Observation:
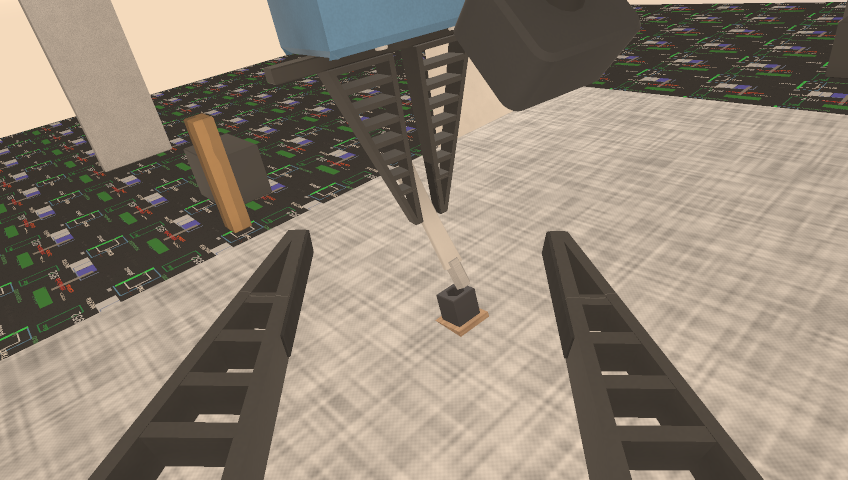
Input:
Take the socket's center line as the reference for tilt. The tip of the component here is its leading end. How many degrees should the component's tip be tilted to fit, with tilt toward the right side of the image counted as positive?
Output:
-13°
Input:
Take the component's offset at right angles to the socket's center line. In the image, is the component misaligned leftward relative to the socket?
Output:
No
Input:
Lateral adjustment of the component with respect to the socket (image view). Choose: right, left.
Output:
Left
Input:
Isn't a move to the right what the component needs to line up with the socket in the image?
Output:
No
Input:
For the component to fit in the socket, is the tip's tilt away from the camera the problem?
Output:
No
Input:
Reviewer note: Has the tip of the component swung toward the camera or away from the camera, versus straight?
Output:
The tip has swung 12° toward the camera.
